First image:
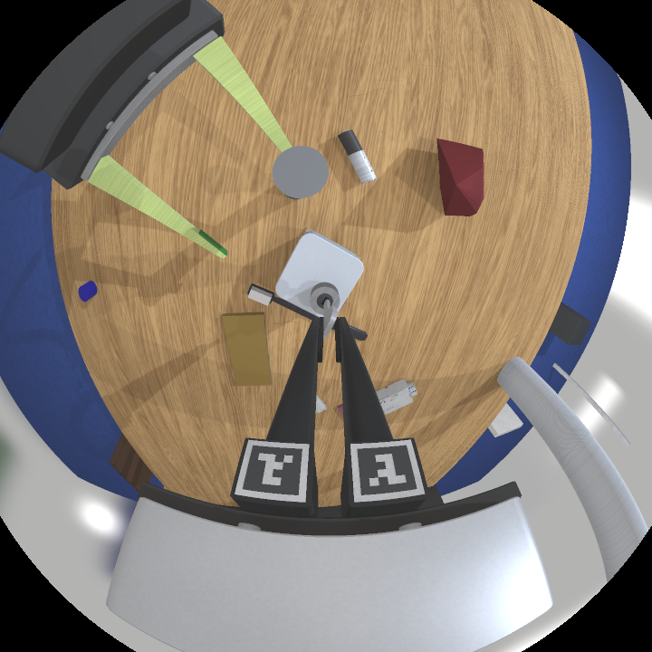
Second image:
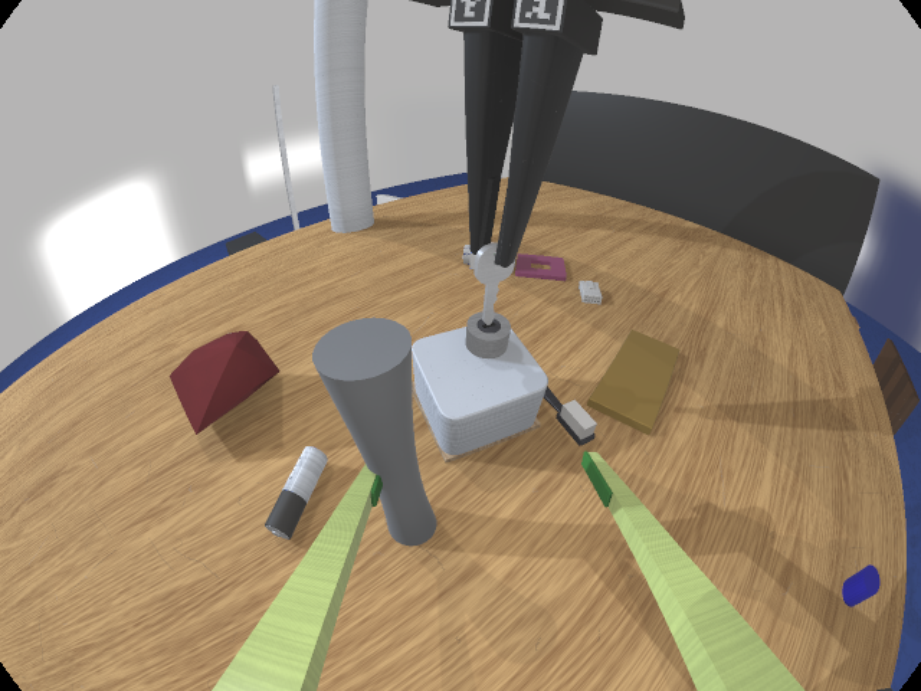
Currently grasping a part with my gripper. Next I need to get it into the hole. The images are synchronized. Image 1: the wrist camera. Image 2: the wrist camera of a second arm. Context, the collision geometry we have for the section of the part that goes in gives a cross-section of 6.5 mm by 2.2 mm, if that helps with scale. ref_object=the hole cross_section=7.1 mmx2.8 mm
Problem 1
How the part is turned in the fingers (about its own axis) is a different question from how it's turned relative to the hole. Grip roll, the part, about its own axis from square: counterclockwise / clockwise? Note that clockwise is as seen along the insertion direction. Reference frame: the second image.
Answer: clockwise

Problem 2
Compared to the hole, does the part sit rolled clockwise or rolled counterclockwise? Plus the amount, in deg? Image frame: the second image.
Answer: Can't tell exactly from this view: probably between 23 deg clockwise and 6 deg counterclockwise. A closer look or another angle would help.
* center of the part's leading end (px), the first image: (326, 302)
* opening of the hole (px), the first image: (324, 301)
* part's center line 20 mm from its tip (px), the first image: (326, 312)
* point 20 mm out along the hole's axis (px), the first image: (325, 311)
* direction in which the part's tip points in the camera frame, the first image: [-0.03, -0.42, 0.91]
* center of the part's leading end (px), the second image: (488, 323)
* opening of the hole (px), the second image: (488, 325)
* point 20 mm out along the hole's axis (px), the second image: (492, 293)
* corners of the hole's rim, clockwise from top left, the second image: (481, 325), (493, 322), (496, 325), (483, 328)
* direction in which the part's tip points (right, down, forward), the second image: [-0.04, 0.71, 0.70]
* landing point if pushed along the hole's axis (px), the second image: (488, 323)
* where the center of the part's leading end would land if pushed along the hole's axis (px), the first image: (326, 302)
